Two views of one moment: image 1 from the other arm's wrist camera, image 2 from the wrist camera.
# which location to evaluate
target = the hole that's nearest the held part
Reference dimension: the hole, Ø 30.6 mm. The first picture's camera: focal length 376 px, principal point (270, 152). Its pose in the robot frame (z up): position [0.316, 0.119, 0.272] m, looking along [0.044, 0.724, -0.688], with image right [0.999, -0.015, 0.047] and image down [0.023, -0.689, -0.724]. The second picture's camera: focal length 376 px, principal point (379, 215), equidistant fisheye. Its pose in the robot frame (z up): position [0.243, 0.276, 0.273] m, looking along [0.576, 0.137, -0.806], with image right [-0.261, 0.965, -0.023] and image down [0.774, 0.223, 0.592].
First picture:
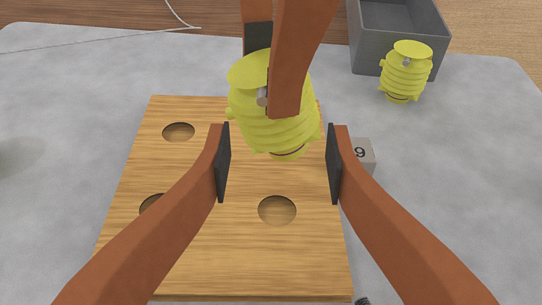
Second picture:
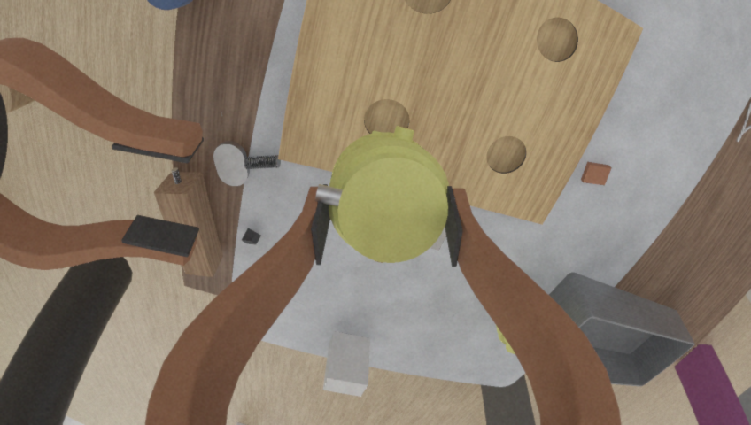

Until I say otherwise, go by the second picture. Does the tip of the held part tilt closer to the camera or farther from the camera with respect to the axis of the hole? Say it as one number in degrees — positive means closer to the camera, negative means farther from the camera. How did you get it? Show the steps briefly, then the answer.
Tip at (380, 175)
50 mm back along its center line: (390, 203)
If it were straight, that would be at (377, 238)
The difference has a component of 30.8 px closer to the camera
At about 2.01 px/mm, that's 30.8 / 2.01 = 15.3 mm
Its back end leans asin(15.3 / 50) = 18° that way, so its tip points farther from the camera
Final answer: -18

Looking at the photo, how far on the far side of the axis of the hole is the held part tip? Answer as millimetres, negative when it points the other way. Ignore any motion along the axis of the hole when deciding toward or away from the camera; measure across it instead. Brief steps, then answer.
The second picture: tip at (380, 175), hole at (386, 120)
The first picture: tip at (288, 147), hole at (277, 210)
Let g be the gap along the axis, d the offset away from the second picture's camera, and s the offset to the right in the second picture
s ≈ -2.6 mm
In the second picture it looks 28.3 mm out along the axis: 0.37 g + 0.93 d + 0.01 s = 28.3
In the first picture it looks 41.1 mm out along the axis: 0.61 g + 0.27 d + 0.74 s = 41.1
Solving: g = 69.2 mm, d = 2.9 mm
Final answer: +2.9
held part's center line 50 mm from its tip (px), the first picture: (266, 83)
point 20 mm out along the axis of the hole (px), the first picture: (278, 193)
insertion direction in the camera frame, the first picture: [-0.05, 0.72, 0.69]
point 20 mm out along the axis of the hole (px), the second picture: (386, 132)
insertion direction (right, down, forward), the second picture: [0.02, -0.59, 0.81]
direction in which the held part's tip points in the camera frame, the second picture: [-0.08, -0.32, 0.94]
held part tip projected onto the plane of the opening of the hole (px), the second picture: (382, 124)
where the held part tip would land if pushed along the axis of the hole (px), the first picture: (281, 212)
